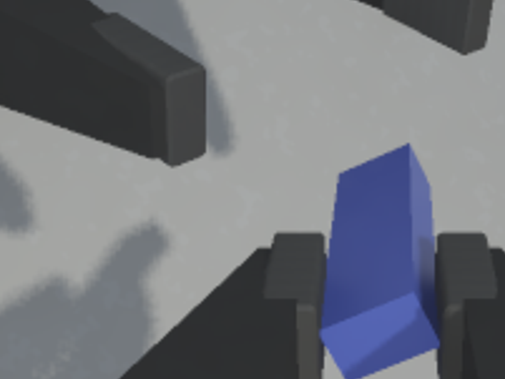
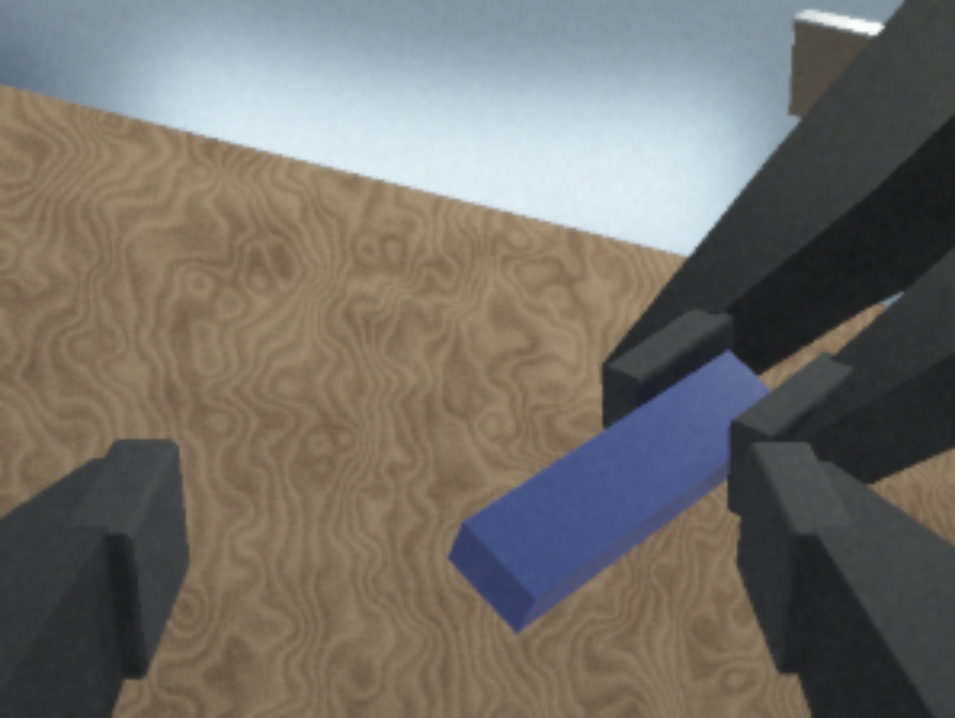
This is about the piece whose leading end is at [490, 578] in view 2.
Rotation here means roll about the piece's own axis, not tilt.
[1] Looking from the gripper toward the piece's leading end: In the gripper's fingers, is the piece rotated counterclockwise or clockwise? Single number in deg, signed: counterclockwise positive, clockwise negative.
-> 26
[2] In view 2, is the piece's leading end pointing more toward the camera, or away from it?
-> toward
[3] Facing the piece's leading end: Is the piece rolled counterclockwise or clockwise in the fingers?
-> clockwise
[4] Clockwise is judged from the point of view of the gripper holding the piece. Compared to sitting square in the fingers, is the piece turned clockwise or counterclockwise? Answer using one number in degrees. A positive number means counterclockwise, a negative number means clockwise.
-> 26
